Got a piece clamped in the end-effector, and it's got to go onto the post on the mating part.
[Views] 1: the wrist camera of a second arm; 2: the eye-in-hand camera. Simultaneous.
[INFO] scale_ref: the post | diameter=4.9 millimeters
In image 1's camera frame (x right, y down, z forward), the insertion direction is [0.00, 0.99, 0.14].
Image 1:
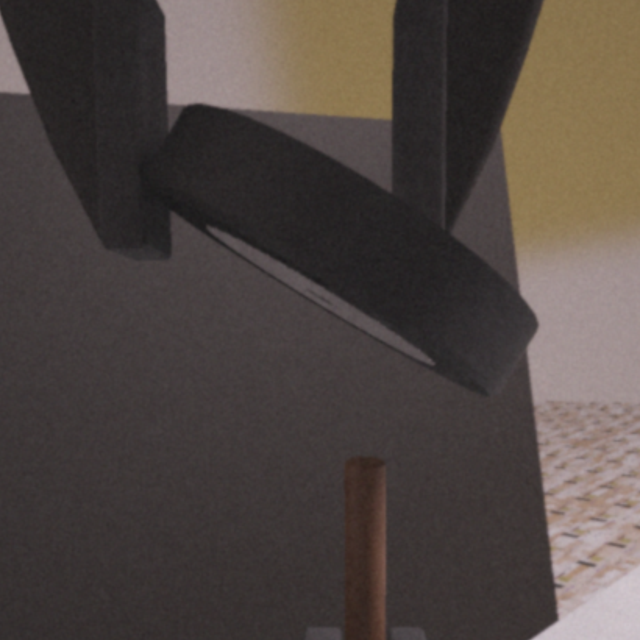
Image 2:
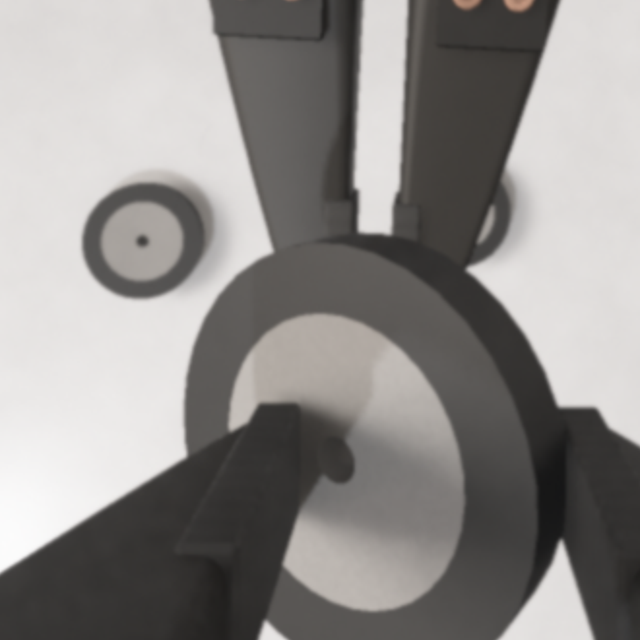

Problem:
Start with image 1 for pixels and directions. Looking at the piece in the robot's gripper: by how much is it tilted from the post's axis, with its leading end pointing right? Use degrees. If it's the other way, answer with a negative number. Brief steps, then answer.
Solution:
Leading end at (322, 298)
10 mm back along its center line: (365, 225)
If it were straight, that would be at (321, 212)
The difference has a component of 43.8 px right
At about 8.53 px/mm, that's 43.8 / 8.53 = 5.1 mm
Its back end leans asin(5.1 / 10) = 31° that way, so its leading end points left
Final answer: -31
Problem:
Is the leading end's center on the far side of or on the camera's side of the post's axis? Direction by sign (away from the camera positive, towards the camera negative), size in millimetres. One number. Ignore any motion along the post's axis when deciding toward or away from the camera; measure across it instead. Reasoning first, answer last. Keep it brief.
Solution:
Image 1: leading end at (322, 298), post at (365, 460)
Image 2: leading end at (383, 430), post at (355, 361)
Let g be the gap along the axis, d the offset away from image 1's camera, and s the offset to the right in image 1
s ≈ -5.0 mm
In image 1 it looks 19.1 mm out along the axis: 0.97 g + 0.24 d + 0.01 s = 19.1
In image 2 it looks 6.3 mm out along the axis: 0.26 g + 0.92 d + 0.28 s = 6.3
Solving: g = 19.0 mm, d = 3.0 mm
Final answer: +3.0
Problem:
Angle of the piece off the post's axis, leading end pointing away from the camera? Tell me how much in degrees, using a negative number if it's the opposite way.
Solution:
-5
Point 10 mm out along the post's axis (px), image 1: (365, 376)
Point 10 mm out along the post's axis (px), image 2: (348, 381)
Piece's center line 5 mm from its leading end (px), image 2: (358, 446)
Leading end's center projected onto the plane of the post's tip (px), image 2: (390, 384)
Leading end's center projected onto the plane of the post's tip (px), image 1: (323, 454)
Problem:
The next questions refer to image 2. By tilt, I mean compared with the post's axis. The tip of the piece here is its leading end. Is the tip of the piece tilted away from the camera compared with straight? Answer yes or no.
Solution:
no
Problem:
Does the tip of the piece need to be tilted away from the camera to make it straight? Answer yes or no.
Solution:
yes
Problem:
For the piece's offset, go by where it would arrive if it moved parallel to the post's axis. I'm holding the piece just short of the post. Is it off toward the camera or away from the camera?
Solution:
It's off away from the camera.
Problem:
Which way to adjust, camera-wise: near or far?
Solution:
Near.
